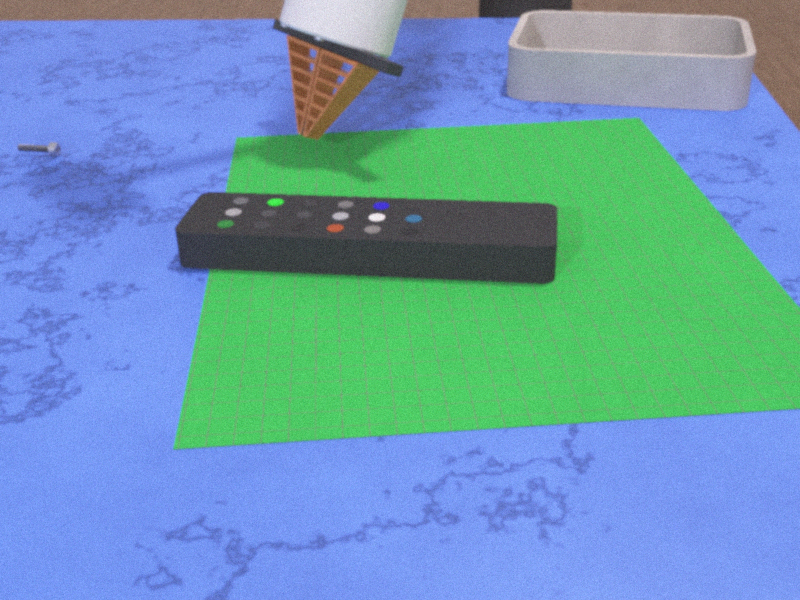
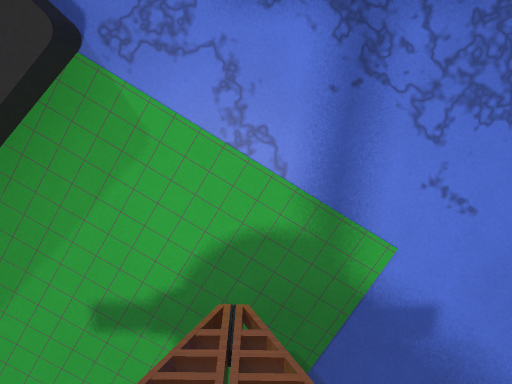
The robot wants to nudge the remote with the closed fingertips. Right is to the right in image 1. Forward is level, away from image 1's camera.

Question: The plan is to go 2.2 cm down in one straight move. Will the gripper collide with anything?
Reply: Yes
